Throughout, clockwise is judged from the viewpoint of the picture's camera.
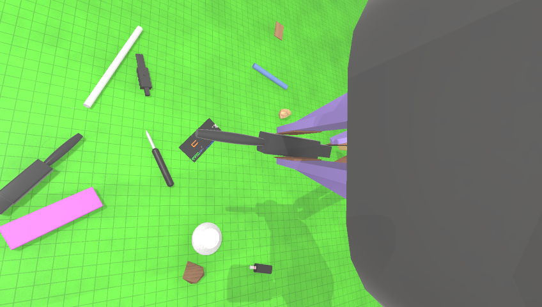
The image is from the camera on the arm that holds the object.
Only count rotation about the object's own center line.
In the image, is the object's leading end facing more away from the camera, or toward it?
Away
